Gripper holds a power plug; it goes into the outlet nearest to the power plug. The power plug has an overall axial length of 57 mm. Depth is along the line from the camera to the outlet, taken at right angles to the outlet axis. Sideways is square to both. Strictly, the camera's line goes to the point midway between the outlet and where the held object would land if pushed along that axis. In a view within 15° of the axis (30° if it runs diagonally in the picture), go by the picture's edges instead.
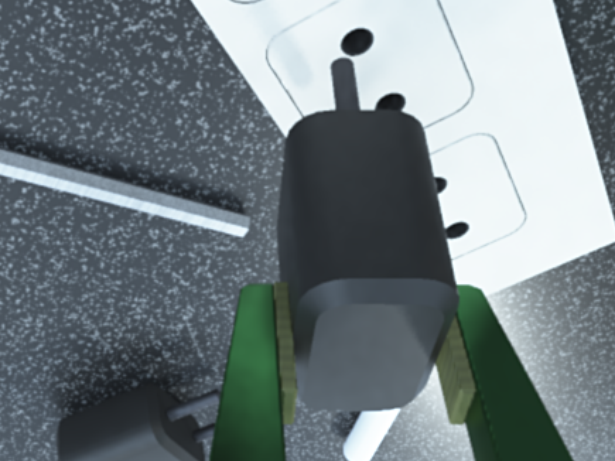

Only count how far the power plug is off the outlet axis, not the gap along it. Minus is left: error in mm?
-8.8 mm
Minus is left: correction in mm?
8.8 mm
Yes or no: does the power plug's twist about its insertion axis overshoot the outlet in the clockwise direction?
Yes
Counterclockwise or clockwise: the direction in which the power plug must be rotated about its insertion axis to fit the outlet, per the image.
counterclockwise
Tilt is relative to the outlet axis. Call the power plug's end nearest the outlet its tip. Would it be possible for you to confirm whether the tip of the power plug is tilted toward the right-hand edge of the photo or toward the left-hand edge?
It is tilted toward the right-hand edge.
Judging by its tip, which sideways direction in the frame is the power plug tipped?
Right
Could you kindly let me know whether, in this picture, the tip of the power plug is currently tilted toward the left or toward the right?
The tip is tilted toward the right.
